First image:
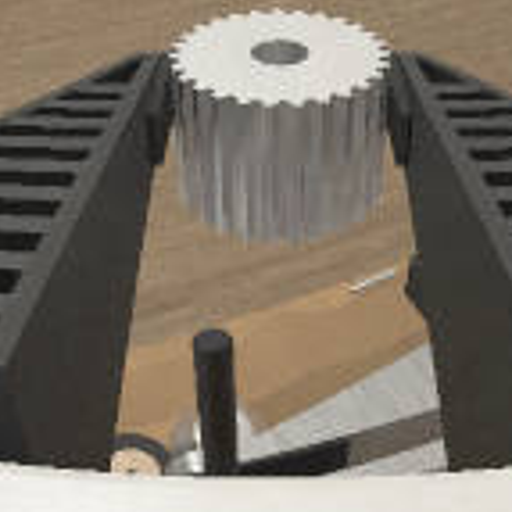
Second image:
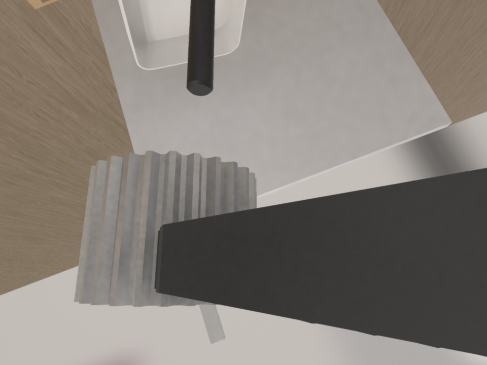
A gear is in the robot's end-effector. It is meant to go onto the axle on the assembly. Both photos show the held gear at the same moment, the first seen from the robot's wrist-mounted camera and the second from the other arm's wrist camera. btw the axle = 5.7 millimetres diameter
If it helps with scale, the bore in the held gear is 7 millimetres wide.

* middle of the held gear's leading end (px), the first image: [279, 182]
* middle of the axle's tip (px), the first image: [212, 338]
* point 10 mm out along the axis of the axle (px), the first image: [209, 284]
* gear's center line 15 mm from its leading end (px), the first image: [280, 77]
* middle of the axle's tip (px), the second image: [199, 90]
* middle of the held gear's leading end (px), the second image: [177, 179]
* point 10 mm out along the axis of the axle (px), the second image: [198, 133]
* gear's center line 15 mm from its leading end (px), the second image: [172, 274]
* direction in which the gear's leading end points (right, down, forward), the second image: [0.00, -0.96, 0.26]
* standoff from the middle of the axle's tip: 23 mm
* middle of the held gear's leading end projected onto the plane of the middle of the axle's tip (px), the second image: [183, 59]
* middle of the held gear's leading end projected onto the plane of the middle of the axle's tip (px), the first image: [279, 314]
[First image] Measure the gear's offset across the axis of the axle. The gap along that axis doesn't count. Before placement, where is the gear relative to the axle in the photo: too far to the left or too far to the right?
It's too far to the right.
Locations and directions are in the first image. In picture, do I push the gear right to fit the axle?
No
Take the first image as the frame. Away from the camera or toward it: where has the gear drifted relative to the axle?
Away from it
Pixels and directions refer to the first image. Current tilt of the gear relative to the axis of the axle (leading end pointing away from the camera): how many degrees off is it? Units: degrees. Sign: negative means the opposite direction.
0.0
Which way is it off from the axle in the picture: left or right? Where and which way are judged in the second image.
Left
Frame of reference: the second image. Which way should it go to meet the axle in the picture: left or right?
Right
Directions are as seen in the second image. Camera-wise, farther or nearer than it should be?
Nearer
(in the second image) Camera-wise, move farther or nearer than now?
Farther
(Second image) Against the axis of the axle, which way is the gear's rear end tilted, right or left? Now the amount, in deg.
0.0°
